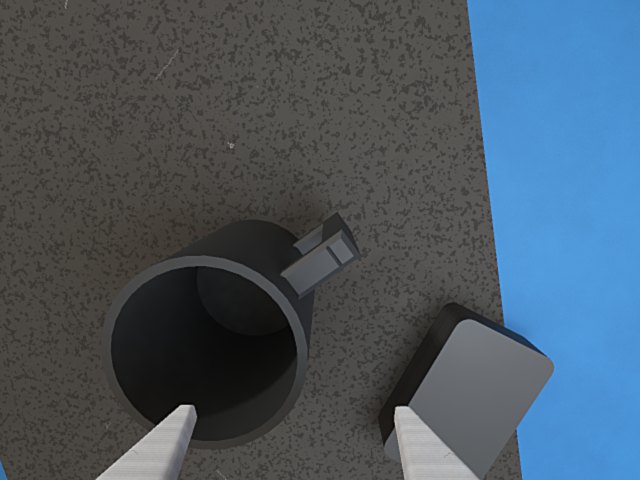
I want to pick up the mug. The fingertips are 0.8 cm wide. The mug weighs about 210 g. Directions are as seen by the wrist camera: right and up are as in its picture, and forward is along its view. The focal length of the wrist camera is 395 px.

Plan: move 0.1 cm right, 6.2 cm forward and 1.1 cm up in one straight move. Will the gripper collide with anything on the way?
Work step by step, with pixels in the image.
Path of the gripper's tip: (294, 412) to (305, 331)
Height above the table: 11.0 cm to 4.7 cm
After 4.0 cm, a finger hits the mug at (151, 422).
Answer: Yes

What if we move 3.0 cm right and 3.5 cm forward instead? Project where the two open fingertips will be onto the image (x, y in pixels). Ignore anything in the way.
(297, 373) and (452, 374)
